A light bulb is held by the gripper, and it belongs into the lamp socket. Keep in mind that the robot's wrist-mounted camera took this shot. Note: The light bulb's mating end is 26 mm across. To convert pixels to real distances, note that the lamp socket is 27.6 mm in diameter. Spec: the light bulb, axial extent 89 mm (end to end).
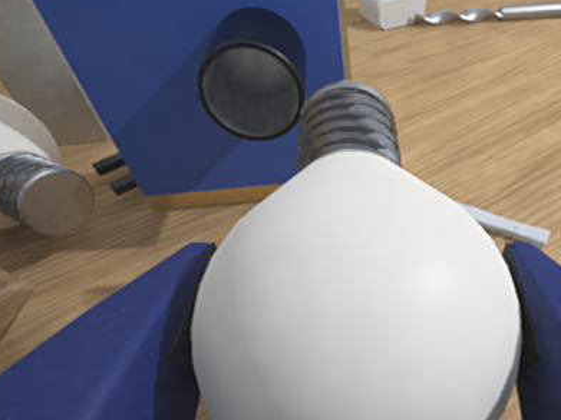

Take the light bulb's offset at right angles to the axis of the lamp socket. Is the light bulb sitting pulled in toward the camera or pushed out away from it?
Pulled in toward the camera, 7 mm.
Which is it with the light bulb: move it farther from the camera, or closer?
Move it farther from the camera, 7 mm.
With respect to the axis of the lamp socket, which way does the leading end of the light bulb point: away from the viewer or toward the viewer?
Toward
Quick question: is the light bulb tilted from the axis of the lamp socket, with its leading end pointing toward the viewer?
Yes
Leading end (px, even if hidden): [347, 120]
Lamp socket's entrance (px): [252, 95]
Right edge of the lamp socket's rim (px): [298, 102]
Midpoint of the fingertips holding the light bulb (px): [360, 257]
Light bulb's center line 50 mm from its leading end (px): [356, 281]
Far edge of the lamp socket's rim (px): [252, 136]
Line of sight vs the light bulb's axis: 38.8°
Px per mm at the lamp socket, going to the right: 3.5
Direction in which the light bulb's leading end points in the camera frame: [-0.08, -0.83, 0.55]
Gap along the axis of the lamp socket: 20 mm
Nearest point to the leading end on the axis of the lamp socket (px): [244, 131]
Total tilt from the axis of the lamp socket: 9.6°
